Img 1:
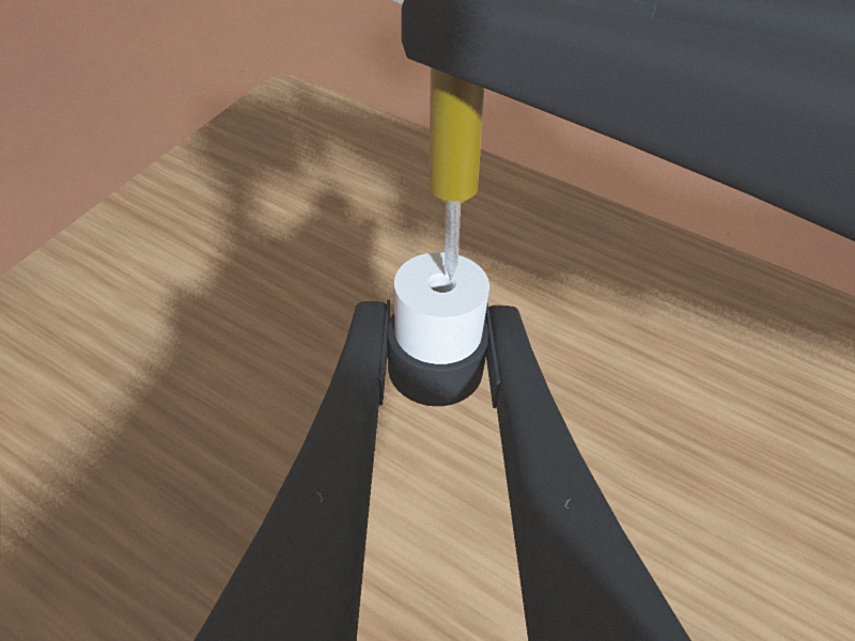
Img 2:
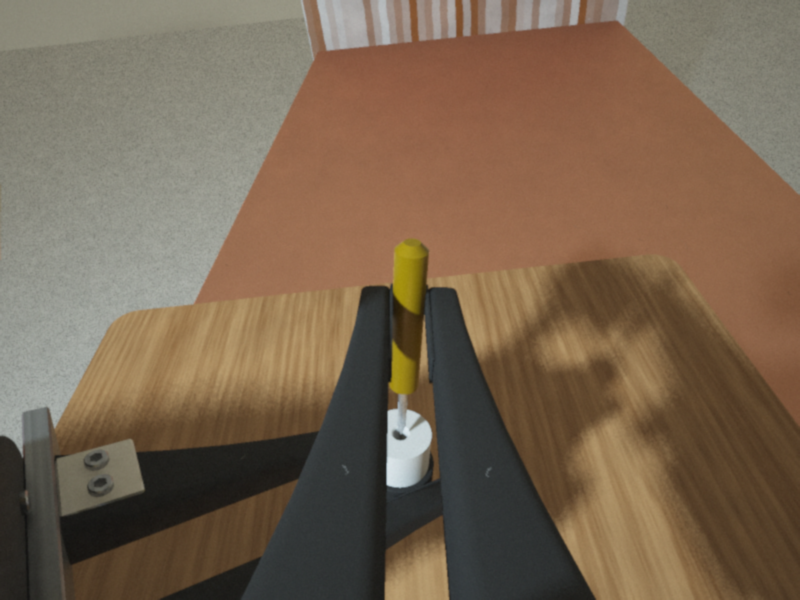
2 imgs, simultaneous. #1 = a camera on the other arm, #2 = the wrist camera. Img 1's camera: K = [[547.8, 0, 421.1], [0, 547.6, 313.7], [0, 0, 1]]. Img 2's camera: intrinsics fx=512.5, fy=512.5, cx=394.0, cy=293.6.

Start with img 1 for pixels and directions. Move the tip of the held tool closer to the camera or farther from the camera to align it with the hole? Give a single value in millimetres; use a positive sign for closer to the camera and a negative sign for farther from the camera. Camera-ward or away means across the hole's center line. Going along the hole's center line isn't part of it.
-0.7

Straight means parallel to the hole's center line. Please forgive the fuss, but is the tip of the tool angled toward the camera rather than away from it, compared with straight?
Yes

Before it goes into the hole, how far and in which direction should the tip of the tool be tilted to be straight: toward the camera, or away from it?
2° away from the camera

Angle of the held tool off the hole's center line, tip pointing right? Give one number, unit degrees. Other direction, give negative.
2

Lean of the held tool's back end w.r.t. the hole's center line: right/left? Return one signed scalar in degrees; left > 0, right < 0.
2

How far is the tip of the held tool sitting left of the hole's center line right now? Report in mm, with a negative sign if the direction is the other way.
-1.5

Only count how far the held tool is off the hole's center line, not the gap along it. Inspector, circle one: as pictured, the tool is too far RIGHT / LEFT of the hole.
Right
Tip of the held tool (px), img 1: (450, 279)
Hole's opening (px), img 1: (441, 282)
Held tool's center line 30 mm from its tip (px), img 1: (456, 110)
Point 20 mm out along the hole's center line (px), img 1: (449, 185)
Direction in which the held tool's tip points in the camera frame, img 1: [0.01, 0.72, 0.69]
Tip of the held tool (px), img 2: (400, 434)
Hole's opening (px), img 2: (400, 433)
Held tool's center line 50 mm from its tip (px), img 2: (410, 273)
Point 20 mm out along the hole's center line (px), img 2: (403, 381)
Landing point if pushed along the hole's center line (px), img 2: (400, 438)
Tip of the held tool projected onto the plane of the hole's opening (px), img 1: (450, 286)
